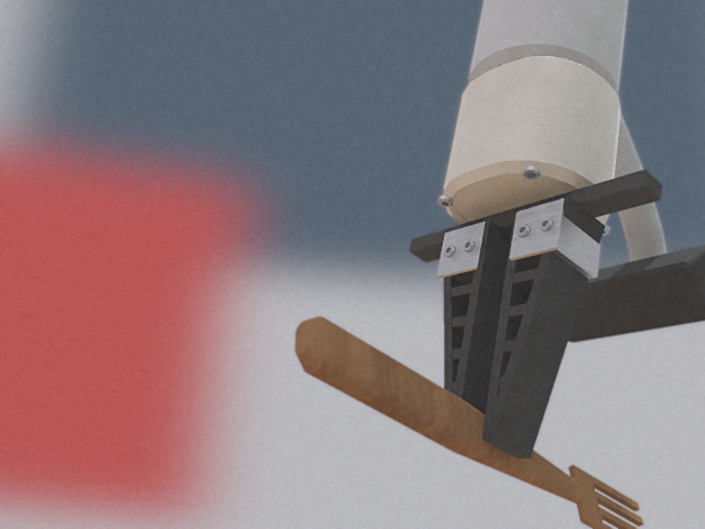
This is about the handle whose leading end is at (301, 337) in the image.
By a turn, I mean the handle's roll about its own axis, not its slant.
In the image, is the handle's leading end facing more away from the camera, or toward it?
Toward
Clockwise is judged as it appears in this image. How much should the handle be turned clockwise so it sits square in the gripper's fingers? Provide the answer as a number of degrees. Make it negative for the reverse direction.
22
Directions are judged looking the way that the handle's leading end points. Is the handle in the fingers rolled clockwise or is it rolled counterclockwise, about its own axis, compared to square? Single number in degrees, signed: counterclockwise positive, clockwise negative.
-22
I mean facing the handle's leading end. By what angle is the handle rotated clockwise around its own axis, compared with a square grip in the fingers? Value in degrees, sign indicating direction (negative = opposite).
-22
